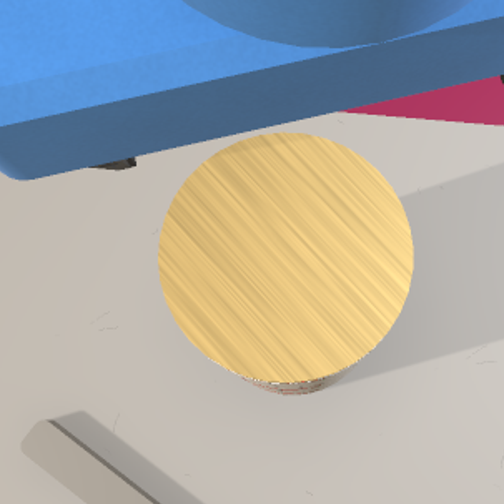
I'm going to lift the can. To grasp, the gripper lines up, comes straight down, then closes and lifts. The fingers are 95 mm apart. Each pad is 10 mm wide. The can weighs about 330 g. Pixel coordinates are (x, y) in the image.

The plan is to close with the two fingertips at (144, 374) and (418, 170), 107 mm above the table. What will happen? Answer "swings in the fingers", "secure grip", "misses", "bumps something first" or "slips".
secure grip
